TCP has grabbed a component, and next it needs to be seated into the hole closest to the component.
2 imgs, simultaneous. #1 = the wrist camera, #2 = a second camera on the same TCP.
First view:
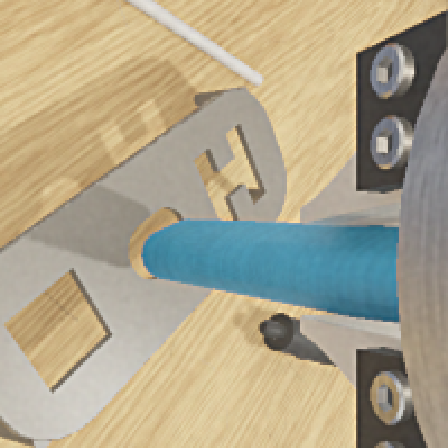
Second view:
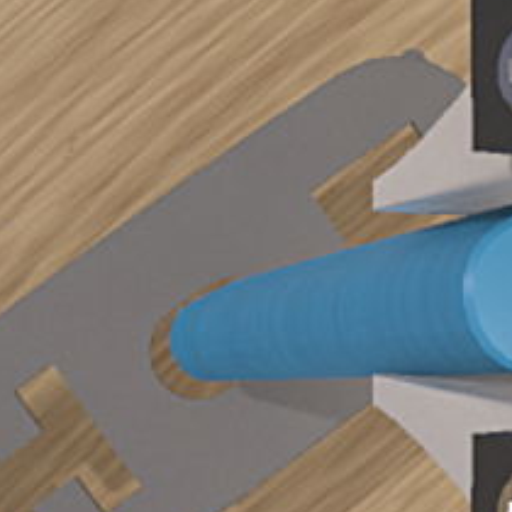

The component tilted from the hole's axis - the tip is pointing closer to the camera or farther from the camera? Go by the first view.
farther

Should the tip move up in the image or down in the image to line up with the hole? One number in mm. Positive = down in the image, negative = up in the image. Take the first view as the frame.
-1

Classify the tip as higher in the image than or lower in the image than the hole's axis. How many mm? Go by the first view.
1 mm lower

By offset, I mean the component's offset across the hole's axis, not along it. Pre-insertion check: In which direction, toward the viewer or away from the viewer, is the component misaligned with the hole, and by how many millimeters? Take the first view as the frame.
Toward the viewer, 2 mm

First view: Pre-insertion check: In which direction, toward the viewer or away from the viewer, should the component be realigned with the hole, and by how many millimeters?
Away from the viewer, 2 mm

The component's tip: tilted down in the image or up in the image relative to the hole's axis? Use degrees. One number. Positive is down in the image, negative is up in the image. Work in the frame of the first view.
-2

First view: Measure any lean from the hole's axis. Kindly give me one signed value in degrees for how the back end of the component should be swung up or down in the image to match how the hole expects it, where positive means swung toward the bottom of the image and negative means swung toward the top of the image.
-2°

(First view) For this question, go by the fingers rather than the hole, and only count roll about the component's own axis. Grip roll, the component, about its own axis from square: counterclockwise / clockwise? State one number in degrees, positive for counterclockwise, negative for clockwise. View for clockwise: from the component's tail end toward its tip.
25

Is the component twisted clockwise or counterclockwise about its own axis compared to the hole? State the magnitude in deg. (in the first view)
10° clockwise

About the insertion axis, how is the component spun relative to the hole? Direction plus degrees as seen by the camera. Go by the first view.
CW 10°
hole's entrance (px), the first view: (159, 242)
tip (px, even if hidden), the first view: (175, 248)
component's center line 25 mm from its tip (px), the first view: (222, 253)
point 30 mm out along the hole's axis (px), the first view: (241, 244)
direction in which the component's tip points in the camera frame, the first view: [-0.64, -0.08, 0.76]
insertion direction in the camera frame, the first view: [-0.85, -0.03, 0.52]
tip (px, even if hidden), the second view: (229, 329)
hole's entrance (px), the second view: (216, 338)
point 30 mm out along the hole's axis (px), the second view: (210, 339)
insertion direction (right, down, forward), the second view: [-0.15, 0.03, 0.99]
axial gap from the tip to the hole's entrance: 9 mm
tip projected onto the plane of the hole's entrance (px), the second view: (229, 329)
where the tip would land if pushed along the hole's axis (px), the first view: (153, 248)

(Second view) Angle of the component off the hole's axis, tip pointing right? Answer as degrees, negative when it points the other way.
-19

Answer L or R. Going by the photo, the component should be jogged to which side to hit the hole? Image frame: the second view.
L

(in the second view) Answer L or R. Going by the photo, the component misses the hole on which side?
R

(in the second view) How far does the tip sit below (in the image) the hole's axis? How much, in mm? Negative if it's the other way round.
-2

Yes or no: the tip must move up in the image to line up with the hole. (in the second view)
no
